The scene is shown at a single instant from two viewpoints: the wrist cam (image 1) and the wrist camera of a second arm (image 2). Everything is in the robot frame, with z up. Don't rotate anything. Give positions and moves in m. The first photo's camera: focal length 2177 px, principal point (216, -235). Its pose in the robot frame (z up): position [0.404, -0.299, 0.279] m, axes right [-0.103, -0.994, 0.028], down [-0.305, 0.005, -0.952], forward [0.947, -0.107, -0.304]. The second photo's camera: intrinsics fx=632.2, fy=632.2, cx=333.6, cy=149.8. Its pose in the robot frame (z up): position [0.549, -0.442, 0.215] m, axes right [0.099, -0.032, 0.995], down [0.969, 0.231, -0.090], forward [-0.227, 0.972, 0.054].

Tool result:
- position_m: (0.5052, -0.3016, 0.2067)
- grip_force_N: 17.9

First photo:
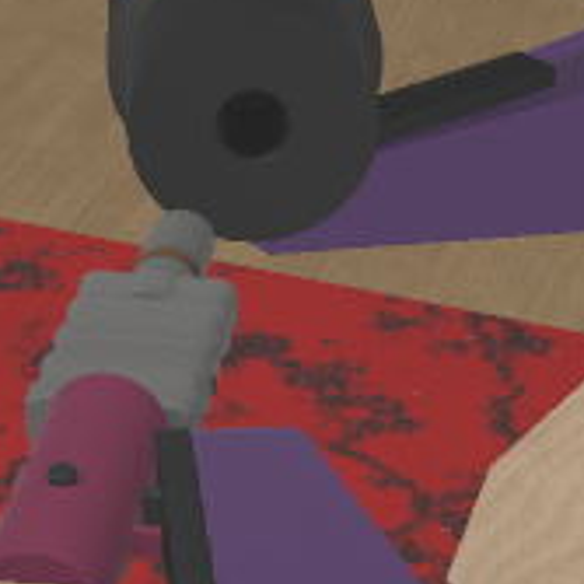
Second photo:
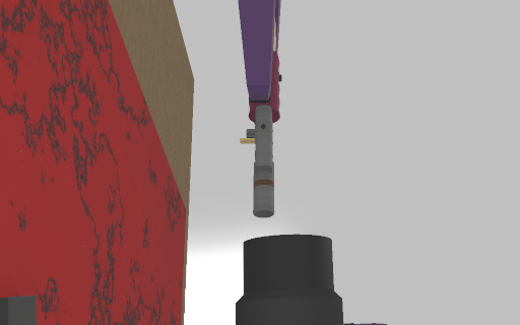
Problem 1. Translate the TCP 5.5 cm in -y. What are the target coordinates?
(0.5052, -0.3566, 0.2067)
